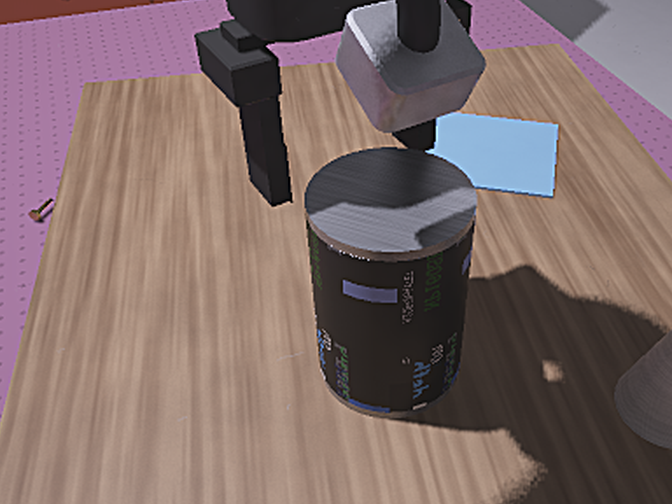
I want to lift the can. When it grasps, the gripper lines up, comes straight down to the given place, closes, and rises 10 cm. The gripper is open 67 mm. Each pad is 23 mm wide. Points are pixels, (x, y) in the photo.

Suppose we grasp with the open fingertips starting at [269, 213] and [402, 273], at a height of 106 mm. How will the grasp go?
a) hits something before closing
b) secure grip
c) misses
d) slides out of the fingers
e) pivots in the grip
d
